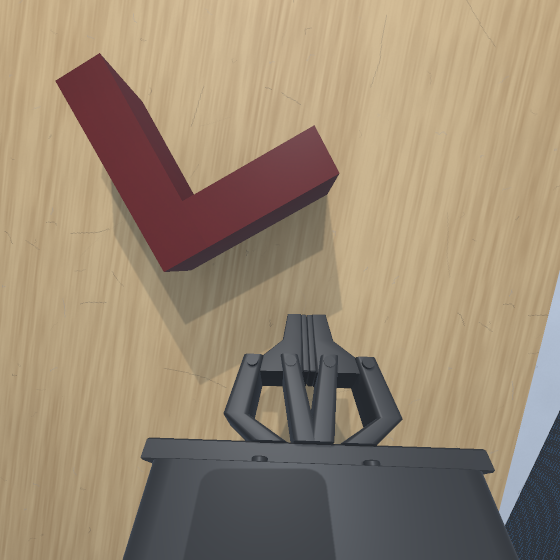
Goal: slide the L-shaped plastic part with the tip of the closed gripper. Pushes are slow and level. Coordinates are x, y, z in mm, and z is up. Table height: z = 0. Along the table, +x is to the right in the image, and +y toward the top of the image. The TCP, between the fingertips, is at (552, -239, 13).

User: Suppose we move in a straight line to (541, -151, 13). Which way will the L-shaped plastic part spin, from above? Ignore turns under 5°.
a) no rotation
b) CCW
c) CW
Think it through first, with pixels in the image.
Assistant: The push goes from (305, 323) to (284, 137).
In the image, it goes mostly up.
The center of mass is at (197, 185).
The push's line passes right of the center of mass.
Pushing up, right of the center of mass, turns it counterclockwise.
Answer: b

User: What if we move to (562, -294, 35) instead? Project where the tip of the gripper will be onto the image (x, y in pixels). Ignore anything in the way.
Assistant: (334, 465)

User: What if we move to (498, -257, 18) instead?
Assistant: (194, 361)

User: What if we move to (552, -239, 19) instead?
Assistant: (306, 326)

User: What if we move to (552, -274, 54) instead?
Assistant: (314, 455)

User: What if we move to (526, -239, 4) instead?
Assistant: (255, 319)
